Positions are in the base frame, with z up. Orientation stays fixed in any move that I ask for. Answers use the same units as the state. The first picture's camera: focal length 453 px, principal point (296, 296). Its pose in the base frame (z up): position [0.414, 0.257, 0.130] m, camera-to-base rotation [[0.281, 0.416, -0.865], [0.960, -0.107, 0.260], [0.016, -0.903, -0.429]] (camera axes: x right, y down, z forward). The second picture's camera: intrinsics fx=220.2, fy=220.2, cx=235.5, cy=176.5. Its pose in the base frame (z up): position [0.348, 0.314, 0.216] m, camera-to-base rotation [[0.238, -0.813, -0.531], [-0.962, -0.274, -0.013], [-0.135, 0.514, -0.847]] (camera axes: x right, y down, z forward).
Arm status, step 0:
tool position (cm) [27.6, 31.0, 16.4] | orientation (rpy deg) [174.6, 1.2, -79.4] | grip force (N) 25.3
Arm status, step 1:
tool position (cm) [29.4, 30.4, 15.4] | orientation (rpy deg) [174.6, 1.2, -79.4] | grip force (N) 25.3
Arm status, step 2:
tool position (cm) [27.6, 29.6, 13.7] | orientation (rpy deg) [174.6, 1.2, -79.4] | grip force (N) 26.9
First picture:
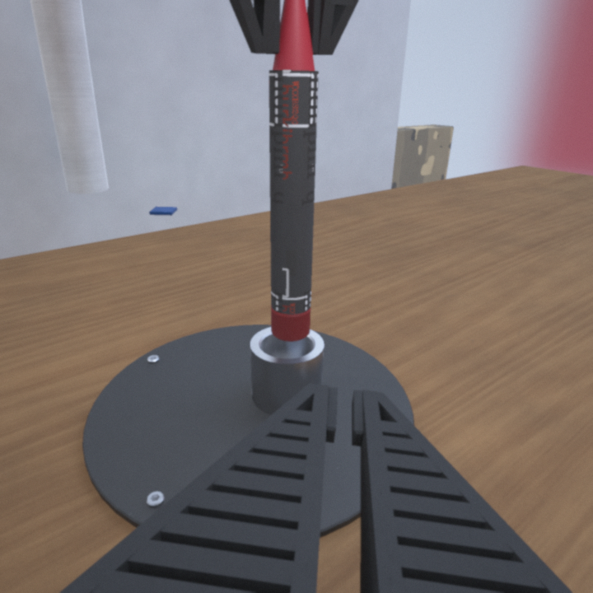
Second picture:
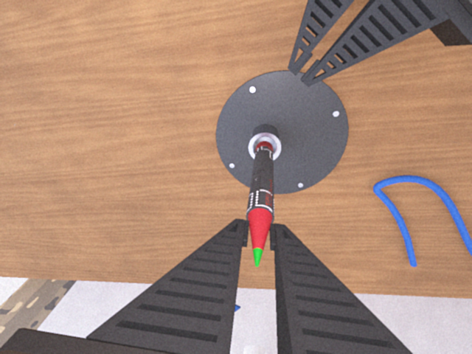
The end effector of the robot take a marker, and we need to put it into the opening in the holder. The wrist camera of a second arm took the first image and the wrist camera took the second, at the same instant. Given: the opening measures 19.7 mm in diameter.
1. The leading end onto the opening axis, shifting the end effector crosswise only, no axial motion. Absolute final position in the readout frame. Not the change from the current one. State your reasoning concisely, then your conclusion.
Now at [27.6, 29.6, 13.7]
Move by [-0.2, -0.1, 0.0]
x: 27.6 - 0.2 = 27.4
y: 29.6 - 0.1 = 29.5
z: 13.7 + 0.0 = 13.7
So: [27.4, 29.5, 13.7]
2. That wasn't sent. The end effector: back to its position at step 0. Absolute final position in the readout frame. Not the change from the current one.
[27.6, 31.0, 16.4]
